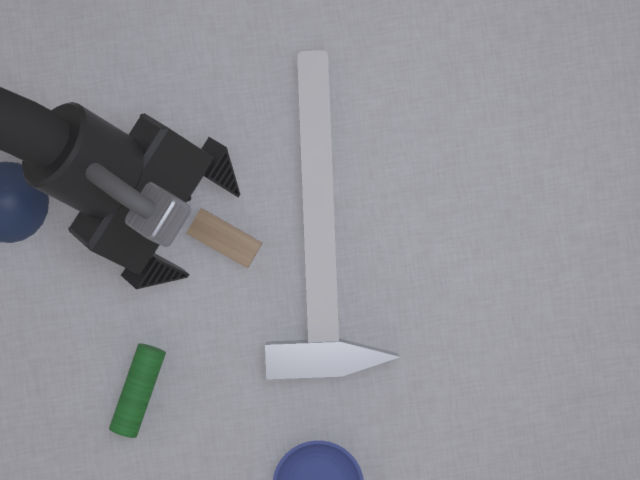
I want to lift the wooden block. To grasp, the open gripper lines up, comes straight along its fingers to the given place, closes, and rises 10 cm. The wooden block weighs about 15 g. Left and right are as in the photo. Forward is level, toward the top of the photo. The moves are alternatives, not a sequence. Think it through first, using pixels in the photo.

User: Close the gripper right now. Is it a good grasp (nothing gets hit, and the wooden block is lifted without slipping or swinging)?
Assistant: Open fingertips: (185, 271) and (234, 195)
Their height above the table: 18 mm
Way in: clear.
The fingers overlap it by 3 mm from their tips.
Width at the pads: 25 mm
Once gripped, the pads press on it about 5° from head-on.
Weight: about 15 g
Center of mass: (224, 238)
The pads can hold that.
Answer: Yes.

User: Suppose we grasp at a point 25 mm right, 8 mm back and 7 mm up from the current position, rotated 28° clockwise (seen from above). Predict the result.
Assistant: Open fingertips: (199, 264) and (278, 220)
Their height above the table: 25 mm
Way in: clear.
Between the pads: nothing. They close 6 mm short of it.
Answer: The fingers miss it, and close on air.

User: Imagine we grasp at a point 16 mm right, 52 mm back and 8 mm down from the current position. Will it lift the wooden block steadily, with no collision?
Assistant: Open fingertips: (205, 331) and (253, 255)
Their height above the table: 11 mm
Way in: a finger hits the wooden block at (240, 244).
Answer: No.
